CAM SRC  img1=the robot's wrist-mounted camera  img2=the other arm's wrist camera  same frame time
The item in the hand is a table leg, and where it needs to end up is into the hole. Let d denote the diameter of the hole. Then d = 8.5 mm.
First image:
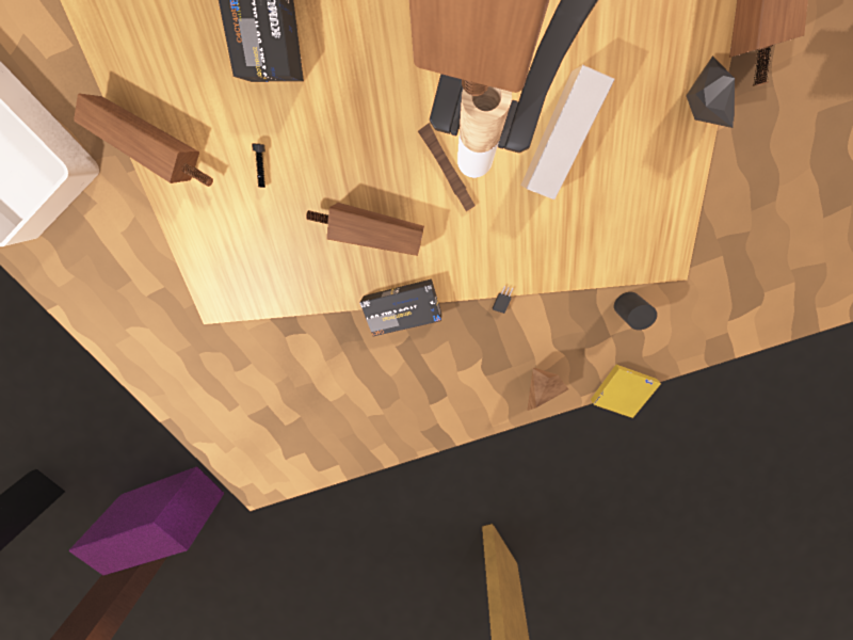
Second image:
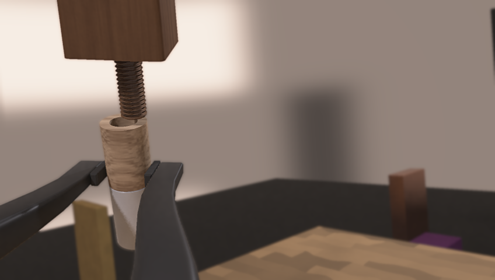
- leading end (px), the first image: (475, 82)
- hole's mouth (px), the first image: (486, 96)
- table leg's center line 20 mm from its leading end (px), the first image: (482, 25)
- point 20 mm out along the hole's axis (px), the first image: (495, 46)
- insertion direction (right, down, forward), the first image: [0.06, -0.04, 1.00]
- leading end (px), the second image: (134, 115)
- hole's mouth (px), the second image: (123, 121)
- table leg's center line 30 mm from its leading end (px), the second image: (123, 12)
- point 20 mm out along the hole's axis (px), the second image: (115, 57)
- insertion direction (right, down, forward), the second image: [-0.03, 0.90, 0.44]
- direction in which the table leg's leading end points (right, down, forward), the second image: [-0.04, 0.89, 0.46]
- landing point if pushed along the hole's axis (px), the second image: (135, 123)
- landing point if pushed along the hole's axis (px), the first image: (475, 88)
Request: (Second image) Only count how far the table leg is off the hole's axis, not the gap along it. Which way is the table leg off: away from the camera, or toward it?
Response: toward
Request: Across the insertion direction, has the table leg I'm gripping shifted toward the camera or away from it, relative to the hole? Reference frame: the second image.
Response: It has shifted toward the camera.
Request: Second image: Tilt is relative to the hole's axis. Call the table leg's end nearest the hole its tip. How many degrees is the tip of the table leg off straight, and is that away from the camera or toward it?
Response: 1.5°, away from the camera
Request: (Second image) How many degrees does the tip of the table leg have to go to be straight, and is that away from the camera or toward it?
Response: 1.5°, toward the camera
